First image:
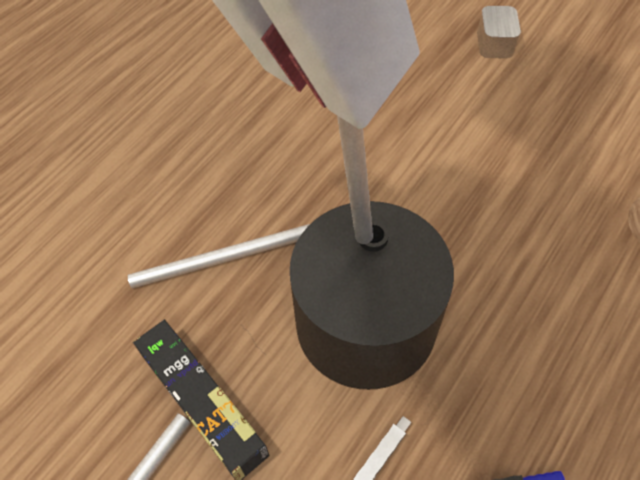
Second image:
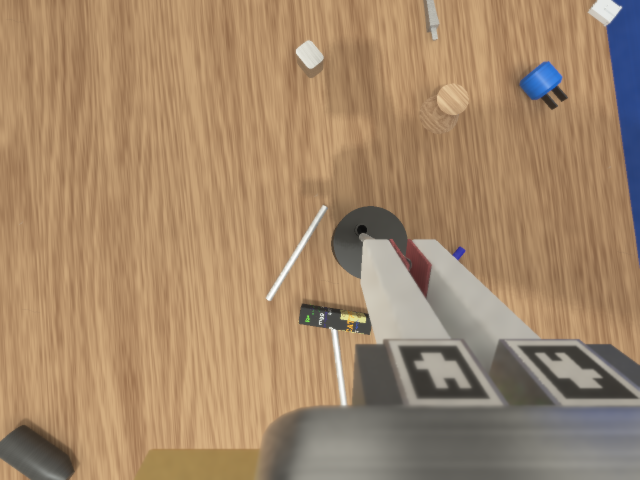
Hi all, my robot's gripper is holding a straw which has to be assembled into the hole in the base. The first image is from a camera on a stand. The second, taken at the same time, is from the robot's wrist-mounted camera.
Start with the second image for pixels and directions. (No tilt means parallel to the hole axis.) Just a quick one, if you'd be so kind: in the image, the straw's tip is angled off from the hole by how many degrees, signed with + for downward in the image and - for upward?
-8°
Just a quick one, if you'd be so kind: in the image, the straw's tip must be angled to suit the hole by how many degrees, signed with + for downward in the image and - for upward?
+8°
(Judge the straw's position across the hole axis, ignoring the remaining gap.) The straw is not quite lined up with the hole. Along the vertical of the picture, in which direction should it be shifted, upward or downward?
Upward
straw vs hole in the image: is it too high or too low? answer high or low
low
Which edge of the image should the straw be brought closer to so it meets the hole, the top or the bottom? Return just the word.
top
